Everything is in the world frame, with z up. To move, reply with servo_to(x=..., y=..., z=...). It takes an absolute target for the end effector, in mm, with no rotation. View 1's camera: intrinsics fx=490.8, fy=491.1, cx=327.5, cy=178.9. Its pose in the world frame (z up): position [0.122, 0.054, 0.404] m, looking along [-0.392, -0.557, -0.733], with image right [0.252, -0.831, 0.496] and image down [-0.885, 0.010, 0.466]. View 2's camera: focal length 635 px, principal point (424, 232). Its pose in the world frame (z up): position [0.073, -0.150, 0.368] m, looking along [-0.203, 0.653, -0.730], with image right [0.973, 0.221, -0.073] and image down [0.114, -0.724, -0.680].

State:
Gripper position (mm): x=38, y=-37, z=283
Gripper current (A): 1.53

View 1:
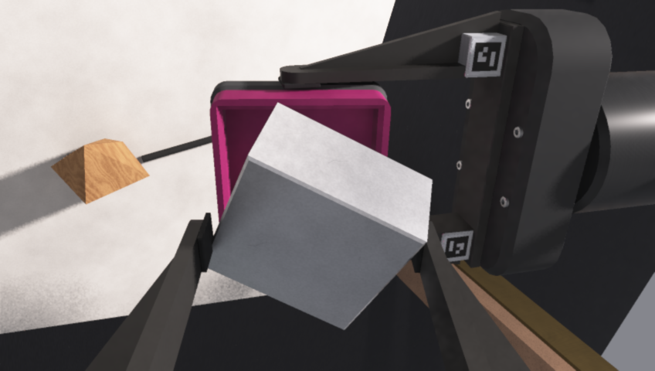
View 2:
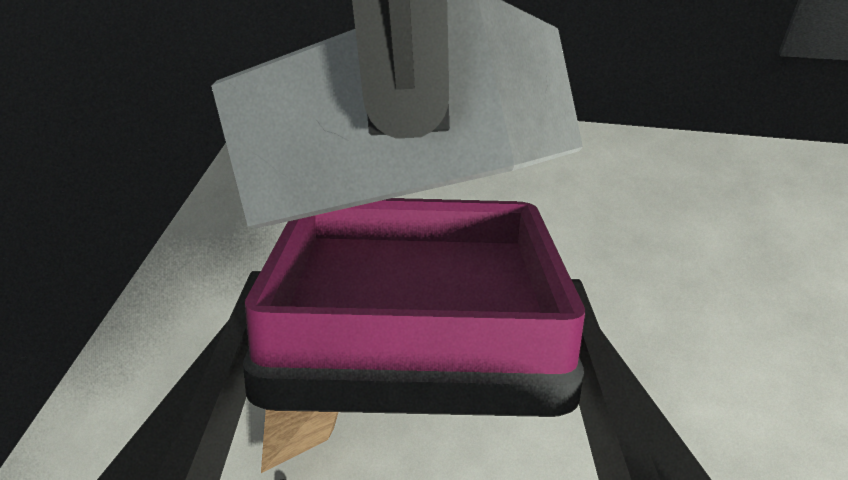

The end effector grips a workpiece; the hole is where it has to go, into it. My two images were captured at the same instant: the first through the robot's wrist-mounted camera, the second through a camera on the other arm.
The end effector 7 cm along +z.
servo_to(x=38, y=-37, z=353)
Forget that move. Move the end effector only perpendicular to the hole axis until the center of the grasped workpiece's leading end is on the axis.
servo_to(x=34, y=-31, z=280)
